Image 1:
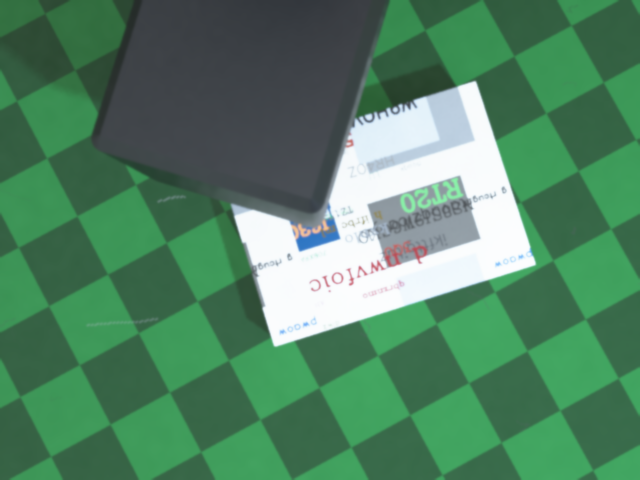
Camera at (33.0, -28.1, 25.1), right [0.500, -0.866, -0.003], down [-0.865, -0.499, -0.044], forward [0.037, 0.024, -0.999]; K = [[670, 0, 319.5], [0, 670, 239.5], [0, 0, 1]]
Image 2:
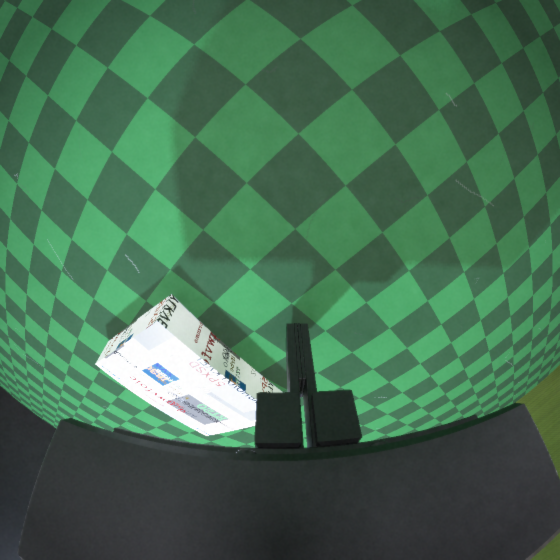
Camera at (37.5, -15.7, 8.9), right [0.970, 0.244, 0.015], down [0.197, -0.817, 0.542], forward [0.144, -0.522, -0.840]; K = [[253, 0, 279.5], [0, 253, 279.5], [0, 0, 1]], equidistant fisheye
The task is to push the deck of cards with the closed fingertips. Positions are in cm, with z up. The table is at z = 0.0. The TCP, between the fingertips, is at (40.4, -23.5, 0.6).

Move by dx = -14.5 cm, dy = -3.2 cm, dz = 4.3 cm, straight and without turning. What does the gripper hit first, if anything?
The deck of cards

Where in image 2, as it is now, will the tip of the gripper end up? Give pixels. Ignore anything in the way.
(15, 366)

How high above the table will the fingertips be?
4.8 cm
